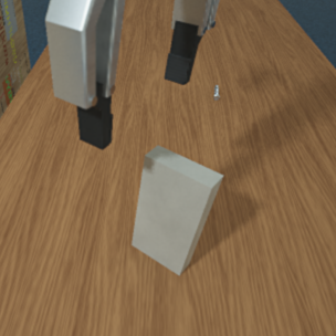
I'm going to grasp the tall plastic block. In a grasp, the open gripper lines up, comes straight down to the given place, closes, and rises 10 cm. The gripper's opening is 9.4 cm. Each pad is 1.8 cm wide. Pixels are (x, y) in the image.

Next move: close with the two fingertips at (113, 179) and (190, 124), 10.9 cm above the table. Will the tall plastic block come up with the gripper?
No
